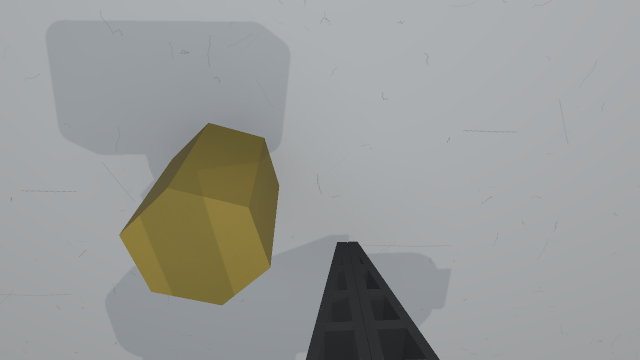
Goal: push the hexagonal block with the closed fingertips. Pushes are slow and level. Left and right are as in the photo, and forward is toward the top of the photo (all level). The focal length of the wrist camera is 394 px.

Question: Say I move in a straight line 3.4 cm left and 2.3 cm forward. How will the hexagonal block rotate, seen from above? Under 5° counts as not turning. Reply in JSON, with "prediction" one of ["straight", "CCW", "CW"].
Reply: {"prediction": "straight"}

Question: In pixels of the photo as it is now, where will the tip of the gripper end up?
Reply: [249, 198]

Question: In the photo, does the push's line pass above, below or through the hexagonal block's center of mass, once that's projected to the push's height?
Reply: Through it
